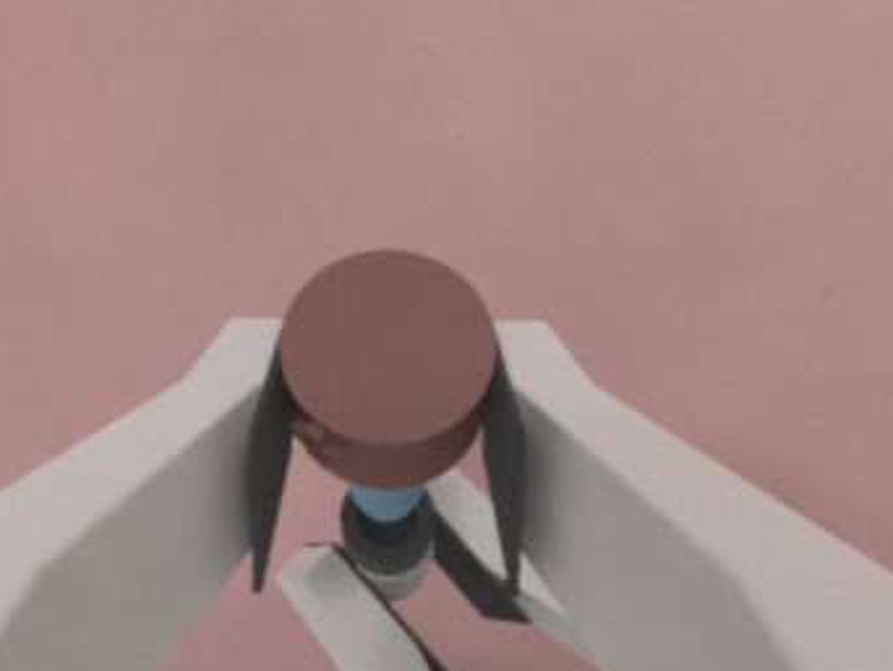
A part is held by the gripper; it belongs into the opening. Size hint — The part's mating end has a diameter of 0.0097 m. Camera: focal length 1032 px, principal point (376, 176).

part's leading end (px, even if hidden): (386, 491)
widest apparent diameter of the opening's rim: 61 px
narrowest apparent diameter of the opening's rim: 61 px
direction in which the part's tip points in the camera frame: [0.01, 0.59, 0.81]
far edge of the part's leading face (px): (386, 464)
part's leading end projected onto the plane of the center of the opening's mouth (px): (386, 505)
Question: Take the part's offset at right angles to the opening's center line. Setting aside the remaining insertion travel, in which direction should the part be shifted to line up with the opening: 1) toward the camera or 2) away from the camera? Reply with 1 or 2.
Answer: 1
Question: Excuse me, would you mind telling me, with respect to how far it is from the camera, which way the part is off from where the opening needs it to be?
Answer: Too far from the camera
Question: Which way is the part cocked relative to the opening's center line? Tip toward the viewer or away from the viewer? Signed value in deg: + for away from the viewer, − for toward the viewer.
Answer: 0
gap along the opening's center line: 7 mm
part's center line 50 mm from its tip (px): (387, 349)
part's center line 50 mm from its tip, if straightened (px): (387, 349)
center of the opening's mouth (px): (387, 515)
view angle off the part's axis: 19°
